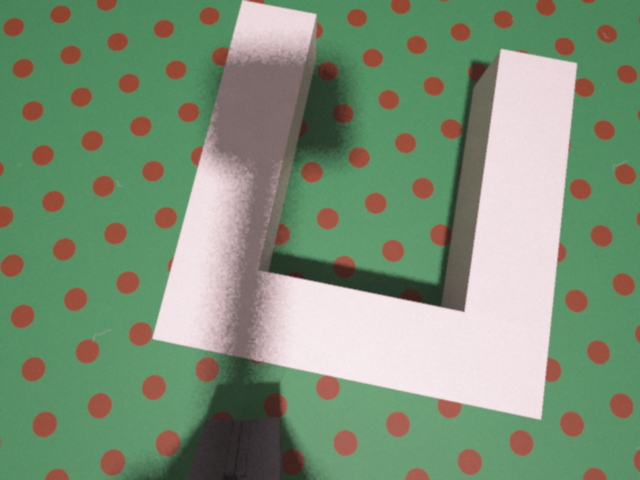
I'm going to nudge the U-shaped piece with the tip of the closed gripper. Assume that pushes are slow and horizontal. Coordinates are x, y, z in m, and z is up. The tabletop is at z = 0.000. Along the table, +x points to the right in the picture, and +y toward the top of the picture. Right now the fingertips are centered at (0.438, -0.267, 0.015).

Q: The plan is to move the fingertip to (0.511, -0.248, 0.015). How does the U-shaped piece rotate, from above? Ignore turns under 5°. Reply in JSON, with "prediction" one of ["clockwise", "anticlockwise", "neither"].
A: {"prediction": "anticlockwise"}

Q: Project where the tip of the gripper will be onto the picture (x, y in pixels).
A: (490, 360)

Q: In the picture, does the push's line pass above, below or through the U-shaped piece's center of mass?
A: Below it
